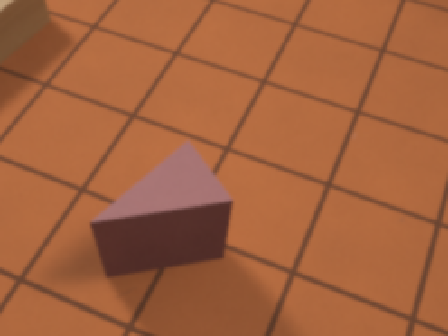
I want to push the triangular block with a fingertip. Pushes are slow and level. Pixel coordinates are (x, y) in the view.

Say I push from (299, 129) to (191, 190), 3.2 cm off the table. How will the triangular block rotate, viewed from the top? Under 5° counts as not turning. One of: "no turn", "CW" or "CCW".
no turn
